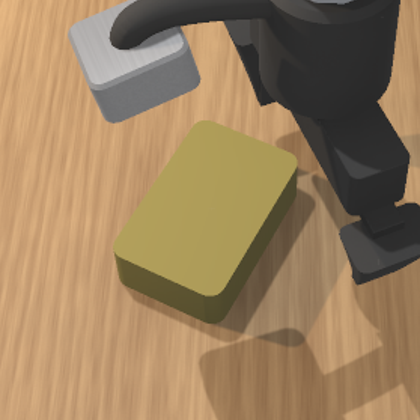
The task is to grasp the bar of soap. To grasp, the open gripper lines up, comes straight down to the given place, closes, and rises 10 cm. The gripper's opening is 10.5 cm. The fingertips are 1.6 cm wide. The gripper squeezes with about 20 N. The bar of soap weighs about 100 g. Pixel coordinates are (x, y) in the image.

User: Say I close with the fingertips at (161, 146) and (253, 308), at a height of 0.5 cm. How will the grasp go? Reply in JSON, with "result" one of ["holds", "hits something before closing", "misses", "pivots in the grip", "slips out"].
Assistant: {"result": "holds"}
